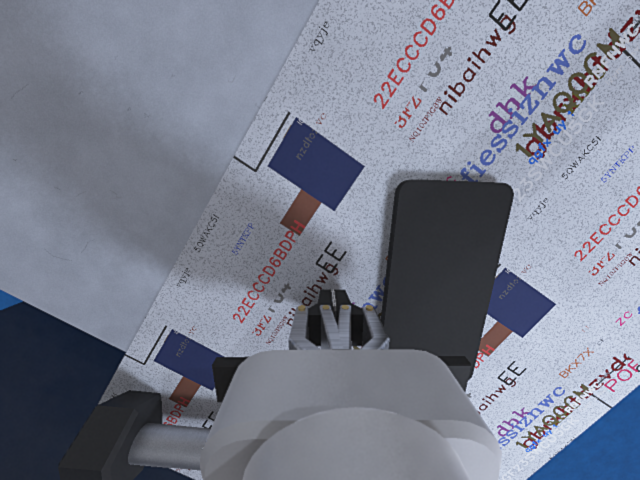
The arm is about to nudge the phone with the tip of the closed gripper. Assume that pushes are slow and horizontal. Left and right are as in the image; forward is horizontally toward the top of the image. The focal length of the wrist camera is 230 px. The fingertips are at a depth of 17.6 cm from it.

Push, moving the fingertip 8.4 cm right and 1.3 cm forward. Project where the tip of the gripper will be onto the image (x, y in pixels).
(445, 287)

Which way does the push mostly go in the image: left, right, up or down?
right

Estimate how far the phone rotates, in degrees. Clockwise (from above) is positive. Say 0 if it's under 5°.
0

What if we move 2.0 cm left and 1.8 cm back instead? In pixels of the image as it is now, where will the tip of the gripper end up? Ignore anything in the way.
(306, 324)

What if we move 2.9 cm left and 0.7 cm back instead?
(294, 311)
